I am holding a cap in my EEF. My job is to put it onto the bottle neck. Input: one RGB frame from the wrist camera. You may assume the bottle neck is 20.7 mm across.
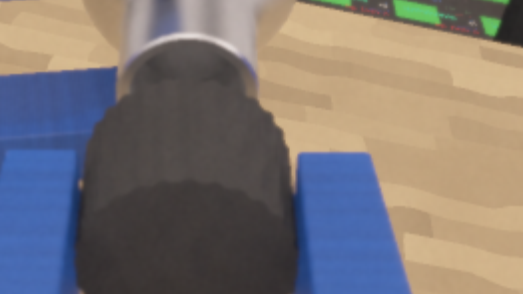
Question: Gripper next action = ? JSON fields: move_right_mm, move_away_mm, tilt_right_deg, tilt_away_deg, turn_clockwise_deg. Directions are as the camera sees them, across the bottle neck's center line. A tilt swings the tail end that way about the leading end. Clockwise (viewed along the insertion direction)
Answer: {"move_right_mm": 0.0, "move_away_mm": 0.0, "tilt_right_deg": 0, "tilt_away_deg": 0, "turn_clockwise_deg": 0}
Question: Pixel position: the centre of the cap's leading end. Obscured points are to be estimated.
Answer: (186, 164)
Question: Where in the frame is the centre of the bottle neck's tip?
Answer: (187, 98)
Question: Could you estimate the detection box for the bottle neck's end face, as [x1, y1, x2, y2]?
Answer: [118, 38, 257, 153]
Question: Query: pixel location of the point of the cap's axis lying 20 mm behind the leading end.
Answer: (185, 265)
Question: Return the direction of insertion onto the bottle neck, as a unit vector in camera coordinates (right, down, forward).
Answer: [0.06, -0.63, 0.77]
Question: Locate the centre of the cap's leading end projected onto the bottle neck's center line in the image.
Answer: (186, 164)
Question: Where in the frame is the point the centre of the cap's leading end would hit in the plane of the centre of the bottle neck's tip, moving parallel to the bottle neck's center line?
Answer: (187, 98)
